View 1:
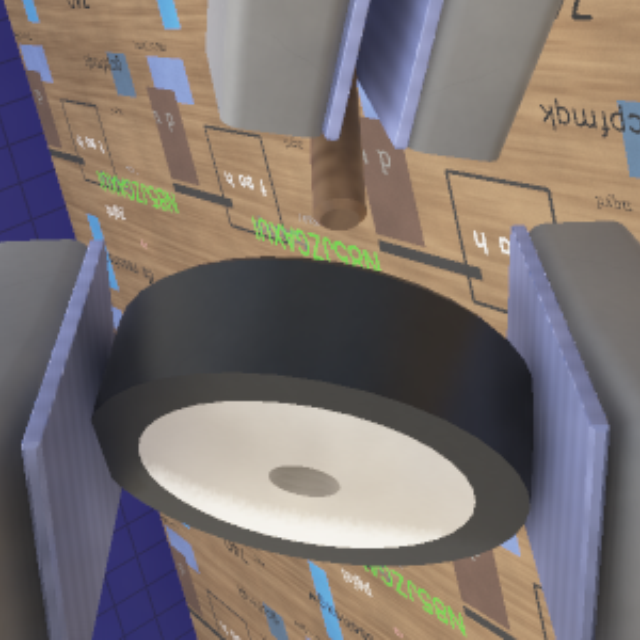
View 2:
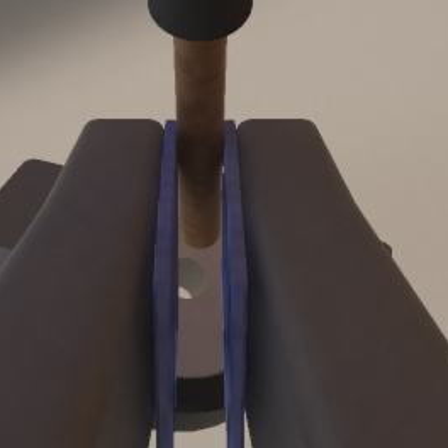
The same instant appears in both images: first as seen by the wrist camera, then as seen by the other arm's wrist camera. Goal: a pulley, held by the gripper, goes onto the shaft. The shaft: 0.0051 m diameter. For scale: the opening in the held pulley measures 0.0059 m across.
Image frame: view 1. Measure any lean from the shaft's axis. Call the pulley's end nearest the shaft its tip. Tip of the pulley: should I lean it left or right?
Left.
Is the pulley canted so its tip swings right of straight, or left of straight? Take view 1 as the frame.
Right
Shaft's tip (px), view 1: (340, 219)
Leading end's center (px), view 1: (323, 367)
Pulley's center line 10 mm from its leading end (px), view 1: (304, 478)
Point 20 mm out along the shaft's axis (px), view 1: (351, 418)
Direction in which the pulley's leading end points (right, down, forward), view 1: [0.17, -0.77, 0.62]
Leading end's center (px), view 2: (186, 277)
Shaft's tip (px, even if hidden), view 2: (200, 232)
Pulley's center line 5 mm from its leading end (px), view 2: (180, 291)
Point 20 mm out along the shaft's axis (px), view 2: (200, 299)
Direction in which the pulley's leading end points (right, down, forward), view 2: [0.18, -0.58, -0.79]
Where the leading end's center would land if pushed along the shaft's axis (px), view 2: (184, 226)
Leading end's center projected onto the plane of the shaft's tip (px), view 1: (317, 222)
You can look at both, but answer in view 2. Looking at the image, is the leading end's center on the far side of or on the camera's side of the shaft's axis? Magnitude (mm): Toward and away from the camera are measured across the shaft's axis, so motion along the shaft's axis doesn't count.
Far side, 1.0 mm
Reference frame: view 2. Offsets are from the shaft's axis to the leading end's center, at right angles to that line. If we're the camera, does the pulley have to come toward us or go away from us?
toward us
